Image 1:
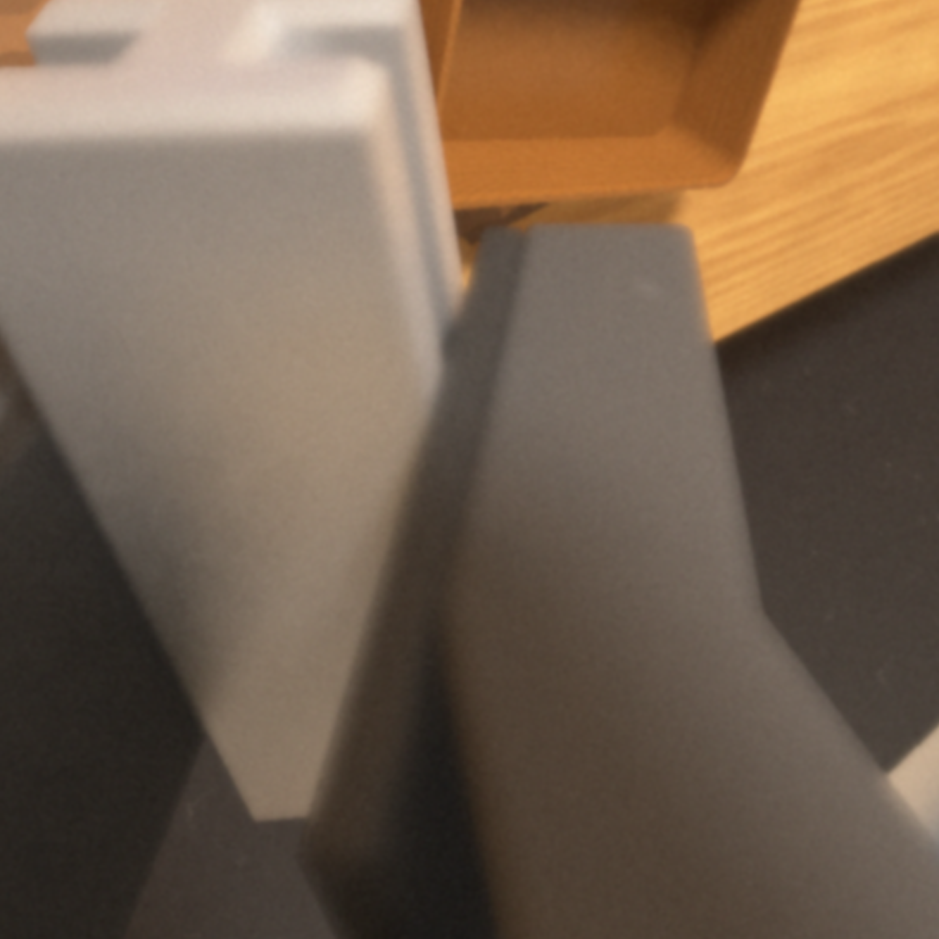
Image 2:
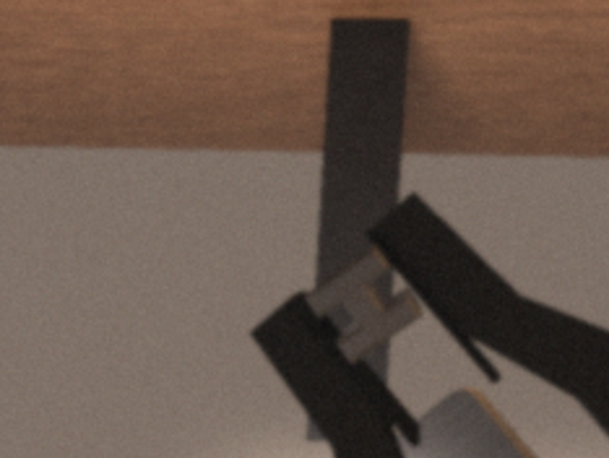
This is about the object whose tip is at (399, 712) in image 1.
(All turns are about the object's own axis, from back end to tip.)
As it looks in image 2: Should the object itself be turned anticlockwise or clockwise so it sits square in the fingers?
anticlockwise

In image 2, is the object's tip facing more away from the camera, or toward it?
toward

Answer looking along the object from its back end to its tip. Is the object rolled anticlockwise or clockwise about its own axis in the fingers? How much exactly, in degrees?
anticlockwise, 5°

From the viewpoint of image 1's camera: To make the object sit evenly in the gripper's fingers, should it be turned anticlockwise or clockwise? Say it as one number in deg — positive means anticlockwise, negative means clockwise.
-5

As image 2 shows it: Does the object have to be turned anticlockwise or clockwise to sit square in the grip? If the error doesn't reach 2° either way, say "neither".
anticlockwise

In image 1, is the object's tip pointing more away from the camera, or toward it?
away
